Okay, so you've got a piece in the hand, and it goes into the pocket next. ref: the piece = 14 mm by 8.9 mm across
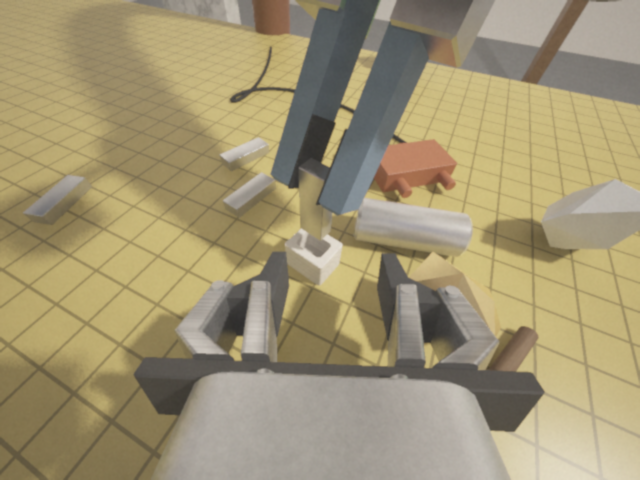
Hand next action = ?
It's lined up and straight, so slide it straight in.
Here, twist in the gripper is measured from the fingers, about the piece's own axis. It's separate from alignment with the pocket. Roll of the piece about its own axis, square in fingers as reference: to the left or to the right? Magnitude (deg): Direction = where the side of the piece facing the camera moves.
0 degrees
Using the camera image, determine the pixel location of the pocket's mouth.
(313, 243)
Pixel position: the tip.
(315, 229)
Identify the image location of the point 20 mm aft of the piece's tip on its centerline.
(316, 201)
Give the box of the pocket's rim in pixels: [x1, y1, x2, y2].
[294, 229, 332, 259]
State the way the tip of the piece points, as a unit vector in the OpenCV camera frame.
[-0.04, 0.62, 0.79]
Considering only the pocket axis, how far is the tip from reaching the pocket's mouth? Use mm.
11 mm
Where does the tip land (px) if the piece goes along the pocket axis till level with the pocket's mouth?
(314, 242)
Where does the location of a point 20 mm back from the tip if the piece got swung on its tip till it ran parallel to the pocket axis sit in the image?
(316, 201)
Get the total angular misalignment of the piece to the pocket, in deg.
0 degrees
